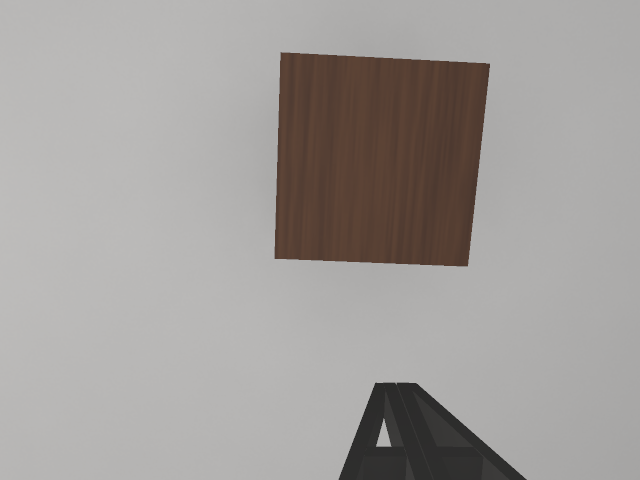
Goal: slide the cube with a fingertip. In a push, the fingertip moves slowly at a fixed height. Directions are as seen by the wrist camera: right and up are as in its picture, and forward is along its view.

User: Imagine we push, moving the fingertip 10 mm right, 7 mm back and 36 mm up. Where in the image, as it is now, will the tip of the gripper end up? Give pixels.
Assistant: [451, 221]

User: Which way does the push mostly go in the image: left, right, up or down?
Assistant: up

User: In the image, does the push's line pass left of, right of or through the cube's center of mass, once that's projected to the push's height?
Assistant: Right of it

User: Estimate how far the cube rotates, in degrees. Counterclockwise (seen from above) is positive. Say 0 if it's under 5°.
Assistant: 17
